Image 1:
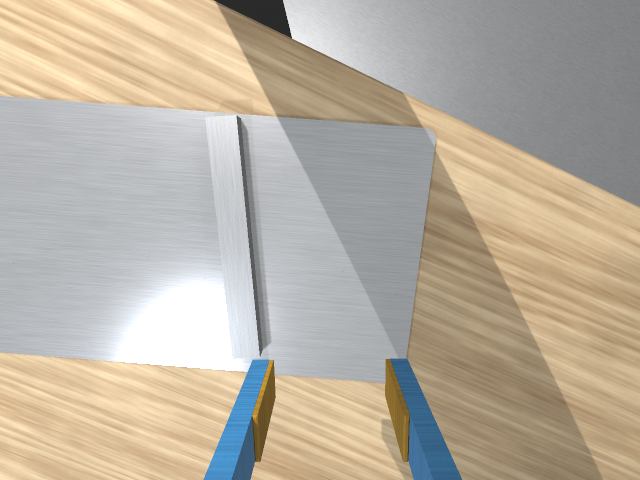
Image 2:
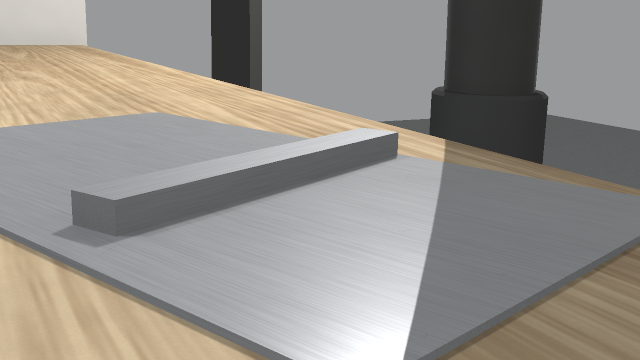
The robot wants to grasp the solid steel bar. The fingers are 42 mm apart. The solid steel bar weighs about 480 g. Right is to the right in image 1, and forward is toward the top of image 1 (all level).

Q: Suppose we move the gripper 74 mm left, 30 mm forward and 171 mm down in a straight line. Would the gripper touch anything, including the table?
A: Yes.
